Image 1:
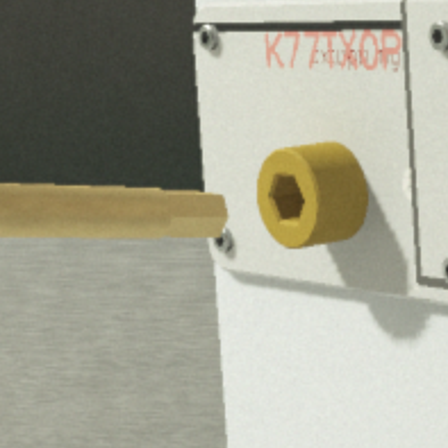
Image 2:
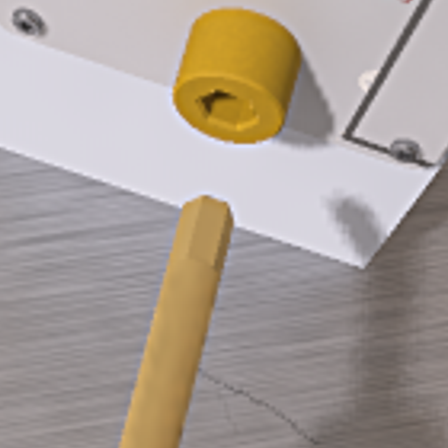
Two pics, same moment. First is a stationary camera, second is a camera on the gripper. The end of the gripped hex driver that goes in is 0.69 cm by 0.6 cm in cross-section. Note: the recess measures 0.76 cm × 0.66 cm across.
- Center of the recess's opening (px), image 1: (286, 199)
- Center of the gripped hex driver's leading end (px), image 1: (216, 214)
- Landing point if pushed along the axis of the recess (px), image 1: (291, 201)
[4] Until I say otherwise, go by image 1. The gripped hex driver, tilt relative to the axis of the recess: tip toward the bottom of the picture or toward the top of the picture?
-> Down
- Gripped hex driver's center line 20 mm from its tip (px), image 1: (93, 212)
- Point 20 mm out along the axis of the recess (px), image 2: (186, 253)
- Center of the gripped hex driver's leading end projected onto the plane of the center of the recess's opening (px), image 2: (236, 116)
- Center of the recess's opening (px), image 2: (227, 111)
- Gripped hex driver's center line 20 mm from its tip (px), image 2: (175, 345)
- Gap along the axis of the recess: 13.4 mm
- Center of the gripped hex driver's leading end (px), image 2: (209, 210)
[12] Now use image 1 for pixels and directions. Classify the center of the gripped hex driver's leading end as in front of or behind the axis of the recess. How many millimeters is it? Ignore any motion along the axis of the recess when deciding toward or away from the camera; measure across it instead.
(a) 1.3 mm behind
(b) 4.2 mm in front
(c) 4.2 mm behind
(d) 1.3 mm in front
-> d
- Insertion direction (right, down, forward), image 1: [0.74, -0.12, 0.66]
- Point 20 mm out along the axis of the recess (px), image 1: (171, 218)
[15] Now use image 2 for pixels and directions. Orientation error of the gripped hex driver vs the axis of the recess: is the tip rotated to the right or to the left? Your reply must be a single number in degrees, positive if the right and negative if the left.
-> -1
